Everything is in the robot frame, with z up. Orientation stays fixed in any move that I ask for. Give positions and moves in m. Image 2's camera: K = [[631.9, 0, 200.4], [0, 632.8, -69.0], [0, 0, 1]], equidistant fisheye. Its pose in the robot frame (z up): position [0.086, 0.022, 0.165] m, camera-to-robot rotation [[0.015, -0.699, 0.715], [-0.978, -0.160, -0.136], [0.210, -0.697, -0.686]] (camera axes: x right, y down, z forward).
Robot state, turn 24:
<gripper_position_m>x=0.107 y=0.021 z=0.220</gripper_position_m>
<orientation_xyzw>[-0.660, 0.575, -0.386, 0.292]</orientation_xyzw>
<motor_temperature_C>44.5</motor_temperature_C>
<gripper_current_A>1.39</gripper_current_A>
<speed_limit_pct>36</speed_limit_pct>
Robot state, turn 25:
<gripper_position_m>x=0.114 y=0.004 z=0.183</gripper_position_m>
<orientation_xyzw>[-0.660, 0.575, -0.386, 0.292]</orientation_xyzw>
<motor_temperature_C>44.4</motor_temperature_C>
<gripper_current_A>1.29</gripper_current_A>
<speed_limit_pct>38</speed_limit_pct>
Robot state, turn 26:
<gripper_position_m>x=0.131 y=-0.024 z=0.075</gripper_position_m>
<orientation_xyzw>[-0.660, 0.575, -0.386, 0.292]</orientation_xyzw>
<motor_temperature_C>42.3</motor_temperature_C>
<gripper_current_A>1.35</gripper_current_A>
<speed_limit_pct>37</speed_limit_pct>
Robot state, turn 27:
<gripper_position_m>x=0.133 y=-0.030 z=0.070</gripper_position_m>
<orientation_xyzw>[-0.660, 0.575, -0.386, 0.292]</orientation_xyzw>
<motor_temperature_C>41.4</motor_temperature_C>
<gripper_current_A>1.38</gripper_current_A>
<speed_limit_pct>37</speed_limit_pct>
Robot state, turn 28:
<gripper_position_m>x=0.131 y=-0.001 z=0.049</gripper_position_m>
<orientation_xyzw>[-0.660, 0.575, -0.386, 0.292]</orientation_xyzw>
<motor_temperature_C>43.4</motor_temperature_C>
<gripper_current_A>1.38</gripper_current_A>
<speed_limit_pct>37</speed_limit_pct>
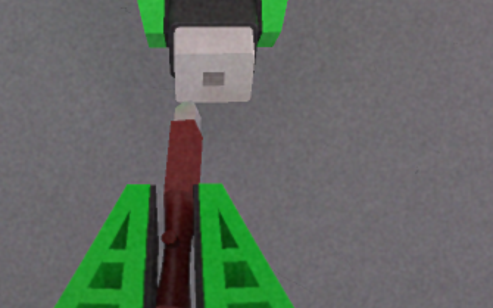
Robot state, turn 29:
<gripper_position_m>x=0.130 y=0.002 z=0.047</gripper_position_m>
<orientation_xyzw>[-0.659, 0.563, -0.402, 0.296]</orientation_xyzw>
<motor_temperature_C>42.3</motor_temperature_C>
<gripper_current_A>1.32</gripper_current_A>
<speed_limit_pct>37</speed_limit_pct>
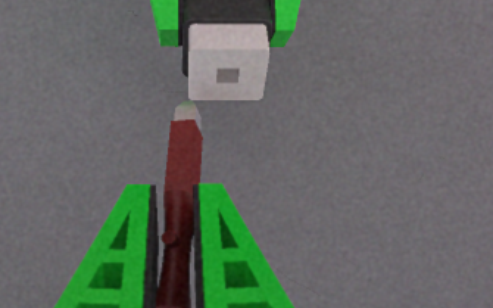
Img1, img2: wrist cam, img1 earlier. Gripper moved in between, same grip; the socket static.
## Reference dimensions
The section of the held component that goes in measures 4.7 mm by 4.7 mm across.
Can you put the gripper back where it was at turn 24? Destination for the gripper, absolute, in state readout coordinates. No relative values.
x=0.107 y=0.021 z=0.220
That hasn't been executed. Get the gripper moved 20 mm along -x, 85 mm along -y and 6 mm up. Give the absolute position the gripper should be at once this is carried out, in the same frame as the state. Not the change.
x=0.110 y=-0.083 z=0.053
